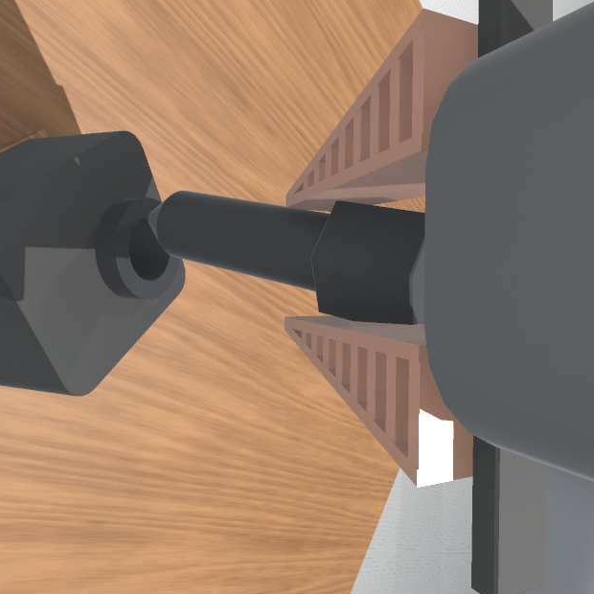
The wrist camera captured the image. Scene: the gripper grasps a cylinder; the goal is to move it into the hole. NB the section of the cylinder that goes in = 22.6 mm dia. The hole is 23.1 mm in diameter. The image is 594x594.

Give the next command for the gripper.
Swing the cylinder's rear end 9.0° toward the top of the picture and 9.6° further from the camera, pivoting on its leading end. Move the cylinder 10.8 mm toward the bottom of the picture and 3.9 mm further from the camera. Then push it straight in.
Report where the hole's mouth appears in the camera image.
(150, 249)
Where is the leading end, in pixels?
(153, 218)
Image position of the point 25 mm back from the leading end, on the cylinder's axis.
(207, 229)
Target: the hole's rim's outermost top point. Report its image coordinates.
(149, 216)
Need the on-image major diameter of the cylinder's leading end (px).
15
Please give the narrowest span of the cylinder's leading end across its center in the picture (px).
12
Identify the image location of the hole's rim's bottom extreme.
(151, 280)
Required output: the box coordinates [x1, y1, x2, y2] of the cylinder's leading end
[147, 210, 159, 226]
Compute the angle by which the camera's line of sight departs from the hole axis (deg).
52.1
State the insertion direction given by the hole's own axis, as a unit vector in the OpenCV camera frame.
[-0.93, -0.03, 0.37]
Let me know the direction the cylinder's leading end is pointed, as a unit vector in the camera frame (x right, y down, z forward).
[-0.85, -0.20, 0.49]
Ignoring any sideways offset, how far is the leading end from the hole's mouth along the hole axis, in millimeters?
4.7 mm
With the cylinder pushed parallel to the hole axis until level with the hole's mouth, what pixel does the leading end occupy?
(142, 218)
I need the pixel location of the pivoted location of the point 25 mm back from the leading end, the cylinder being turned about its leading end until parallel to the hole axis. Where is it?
(215, 217)
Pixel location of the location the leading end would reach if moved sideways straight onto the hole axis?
(161, 249)
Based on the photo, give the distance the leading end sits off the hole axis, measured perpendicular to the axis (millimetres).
11.5
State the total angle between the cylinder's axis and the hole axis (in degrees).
13.1
